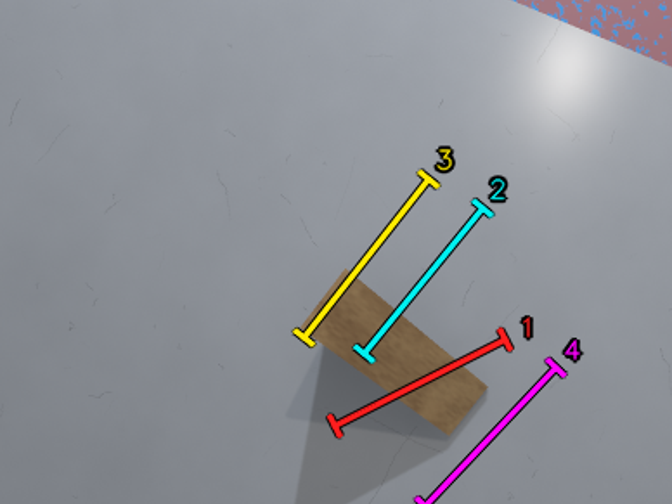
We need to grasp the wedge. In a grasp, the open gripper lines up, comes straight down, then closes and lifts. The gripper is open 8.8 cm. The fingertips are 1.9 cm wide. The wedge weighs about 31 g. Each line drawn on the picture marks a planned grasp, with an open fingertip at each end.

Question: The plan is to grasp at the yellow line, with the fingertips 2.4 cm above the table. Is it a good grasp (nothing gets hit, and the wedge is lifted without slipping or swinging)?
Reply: Yes.
